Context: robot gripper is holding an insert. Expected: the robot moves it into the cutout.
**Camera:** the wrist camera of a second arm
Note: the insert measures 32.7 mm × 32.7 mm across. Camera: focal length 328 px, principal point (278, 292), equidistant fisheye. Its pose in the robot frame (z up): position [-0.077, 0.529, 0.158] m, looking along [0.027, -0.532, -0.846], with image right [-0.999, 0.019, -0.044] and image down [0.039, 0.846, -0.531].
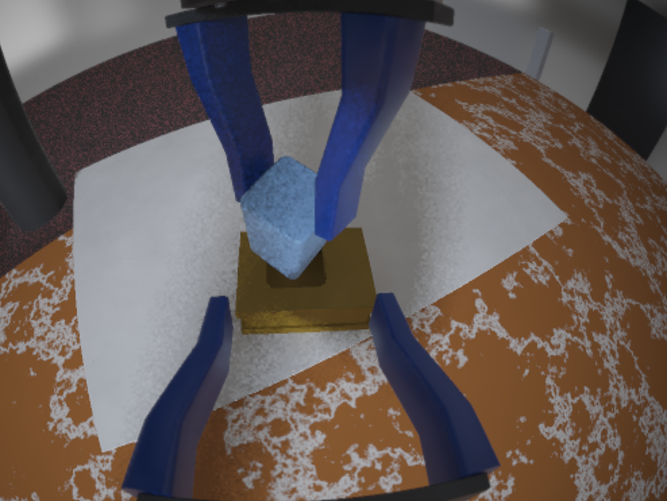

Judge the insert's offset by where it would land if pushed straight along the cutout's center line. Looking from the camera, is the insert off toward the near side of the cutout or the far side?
Near side
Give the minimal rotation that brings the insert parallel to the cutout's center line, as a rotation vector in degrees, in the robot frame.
[19, 2, 0]
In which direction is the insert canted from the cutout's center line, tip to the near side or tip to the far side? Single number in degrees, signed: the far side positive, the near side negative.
19
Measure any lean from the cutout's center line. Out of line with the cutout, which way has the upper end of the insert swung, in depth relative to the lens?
Toward the lens
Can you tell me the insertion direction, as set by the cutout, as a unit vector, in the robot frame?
[0.00, 0.00, -1.00]
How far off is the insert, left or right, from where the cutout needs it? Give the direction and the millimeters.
3.8 mm left
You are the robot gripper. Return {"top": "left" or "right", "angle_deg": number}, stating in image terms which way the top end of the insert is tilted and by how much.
{"top": "right", "angle_deg": 2}
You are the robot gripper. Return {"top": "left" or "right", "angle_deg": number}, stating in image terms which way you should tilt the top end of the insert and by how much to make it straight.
{"top": "left", "angle_deg": 2}
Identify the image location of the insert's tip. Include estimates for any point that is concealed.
(288, 243)
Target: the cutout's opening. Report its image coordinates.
(295, 262)
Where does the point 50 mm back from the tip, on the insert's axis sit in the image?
(291, 200)
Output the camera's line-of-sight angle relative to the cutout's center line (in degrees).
37°
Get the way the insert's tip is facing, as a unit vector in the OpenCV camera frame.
[0.01, 0.22, 0.98]
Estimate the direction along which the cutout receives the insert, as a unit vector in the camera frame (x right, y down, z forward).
[0.04, 0.53, 0.85]
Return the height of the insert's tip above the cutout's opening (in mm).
22.4 mm
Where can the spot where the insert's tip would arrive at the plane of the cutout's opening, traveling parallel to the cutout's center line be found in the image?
(289, 267)
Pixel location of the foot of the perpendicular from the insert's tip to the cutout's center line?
(295, 238)
